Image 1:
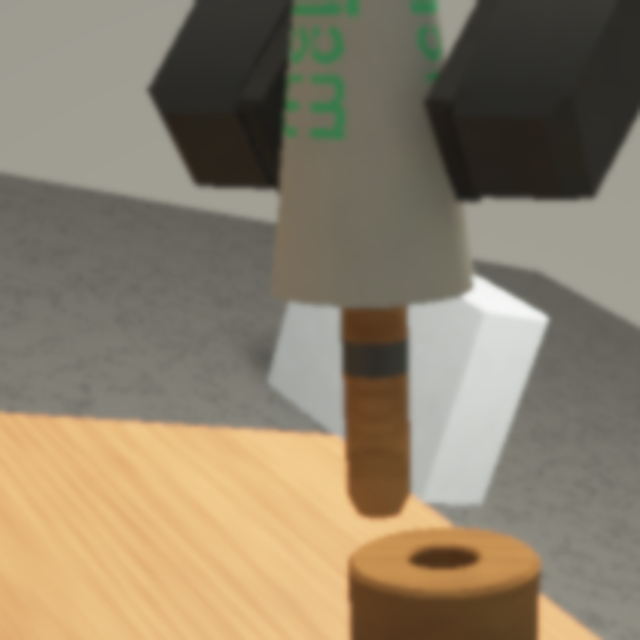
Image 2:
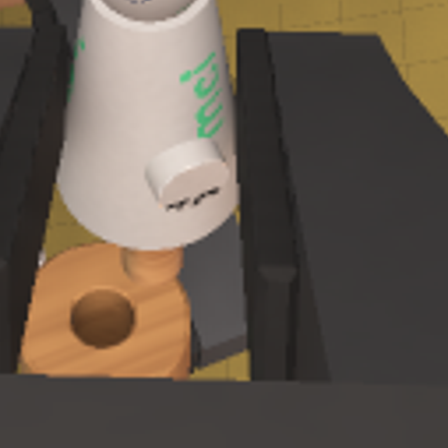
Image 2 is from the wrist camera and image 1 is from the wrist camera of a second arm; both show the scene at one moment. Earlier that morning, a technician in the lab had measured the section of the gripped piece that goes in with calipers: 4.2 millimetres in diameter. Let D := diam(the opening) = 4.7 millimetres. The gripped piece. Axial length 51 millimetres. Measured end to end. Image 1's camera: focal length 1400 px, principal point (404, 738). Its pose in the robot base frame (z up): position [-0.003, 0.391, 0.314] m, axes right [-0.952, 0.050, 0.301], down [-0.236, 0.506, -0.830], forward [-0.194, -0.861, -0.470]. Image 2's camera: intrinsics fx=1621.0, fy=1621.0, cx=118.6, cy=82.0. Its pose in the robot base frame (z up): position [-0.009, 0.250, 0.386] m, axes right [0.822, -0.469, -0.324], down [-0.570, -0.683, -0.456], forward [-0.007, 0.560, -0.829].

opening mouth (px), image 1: (443, 556)
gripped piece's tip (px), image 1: (379, 512)
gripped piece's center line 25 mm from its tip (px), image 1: (368, 90)
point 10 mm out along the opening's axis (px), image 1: (442, 406)
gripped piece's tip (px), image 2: (151, 269)
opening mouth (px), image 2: (102, 316)
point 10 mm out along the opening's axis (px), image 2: (98, 249)
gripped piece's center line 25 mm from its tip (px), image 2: (150, 68)
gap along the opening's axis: 3.2 mm
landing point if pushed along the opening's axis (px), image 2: (152, 290)
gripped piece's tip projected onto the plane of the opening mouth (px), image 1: (380, 559)
